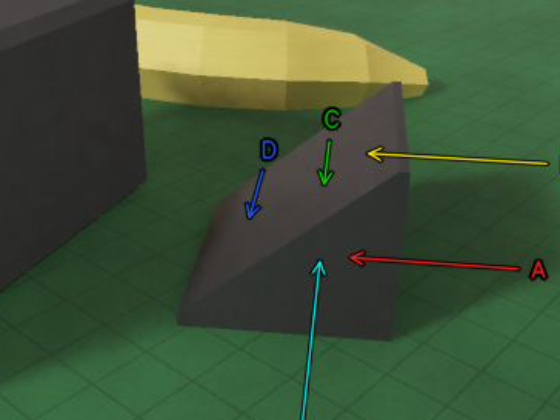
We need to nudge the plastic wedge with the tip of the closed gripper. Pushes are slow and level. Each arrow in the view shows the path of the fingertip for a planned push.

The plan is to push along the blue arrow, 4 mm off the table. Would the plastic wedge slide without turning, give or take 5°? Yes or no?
No

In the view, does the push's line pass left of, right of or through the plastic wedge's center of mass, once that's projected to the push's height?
Left of it

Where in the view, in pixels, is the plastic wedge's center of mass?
(323, 220)
